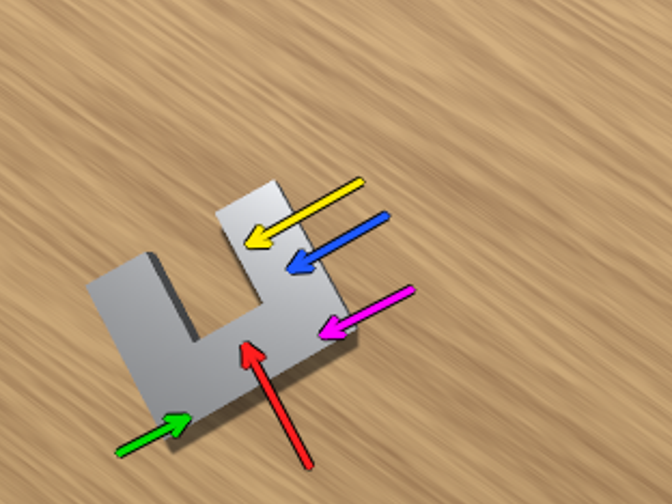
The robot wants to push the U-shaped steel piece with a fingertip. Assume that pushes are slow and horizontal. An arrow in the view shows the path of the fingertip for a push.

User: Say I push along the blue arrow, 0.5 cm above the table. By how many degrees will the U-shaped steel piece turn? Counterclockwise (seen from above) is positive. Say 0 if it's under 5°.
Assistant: 0
